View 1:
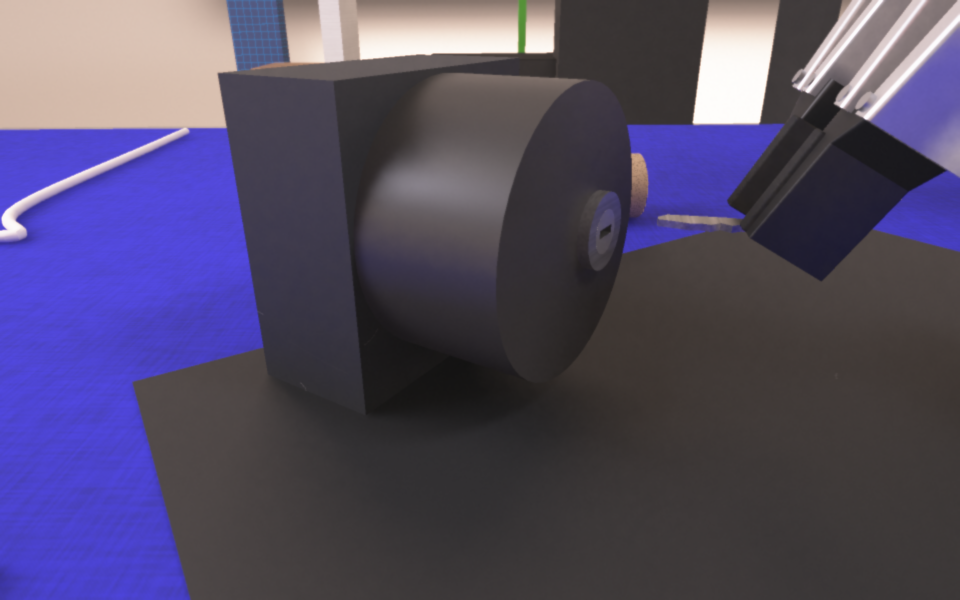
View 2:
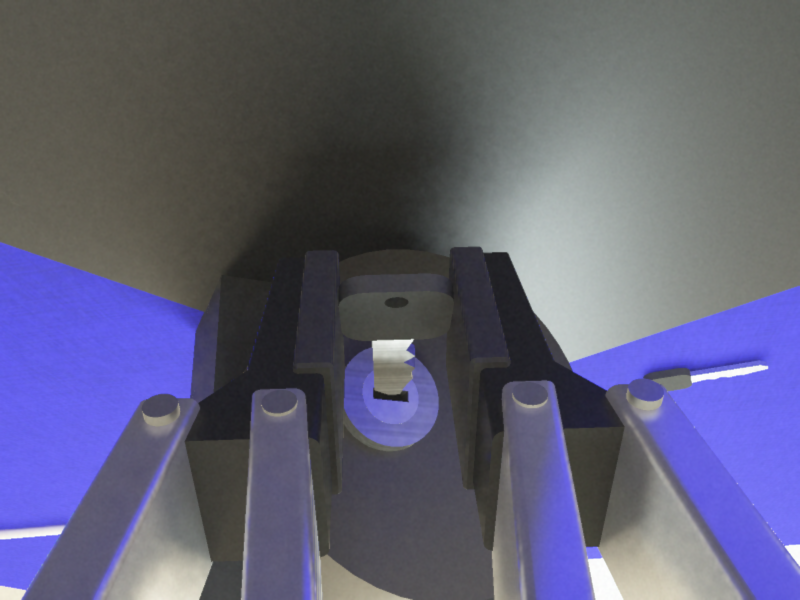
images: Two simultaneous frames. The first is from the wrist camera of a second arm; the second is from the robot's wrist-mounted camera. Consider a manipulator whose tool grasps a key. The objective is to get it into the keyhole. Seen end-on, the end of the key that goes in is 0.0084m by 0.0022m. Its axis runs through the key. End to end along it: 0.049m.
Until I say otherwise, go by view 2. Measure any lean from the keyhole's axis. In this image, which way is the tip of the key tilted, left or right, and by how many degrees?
Right, 22 degrees

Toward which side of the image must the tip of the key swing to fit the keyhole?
Left

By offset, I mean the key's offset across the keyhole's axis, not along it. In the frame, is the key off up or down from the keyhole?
down

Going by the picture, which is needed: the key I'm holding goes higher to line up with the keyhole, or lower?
higher
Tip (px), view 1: (657, 221)
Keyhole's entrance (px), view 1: (605, 231)
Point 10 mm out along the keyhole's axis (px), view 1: (635, 237)
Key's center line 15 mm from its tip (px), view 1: (708, 224)
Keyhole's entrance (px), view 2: (390, 394)
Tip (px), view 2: (393, 389)
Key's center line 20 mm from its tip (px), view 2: (394, 353)
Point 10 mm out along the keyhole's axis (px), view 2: (407, 380)
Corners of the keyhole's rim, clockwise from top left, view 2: (372, 387), (408, 391), (408, 402), (373, 398)
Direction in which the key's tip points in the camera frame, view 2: [-0.02, 0.45, 0.89]
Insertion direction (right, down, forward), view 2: [-0.39, 0.43, 0.82]
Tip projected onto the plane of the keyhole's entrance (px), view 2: (370, 410)
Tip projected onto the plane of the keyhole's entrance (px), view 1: (613, 214)
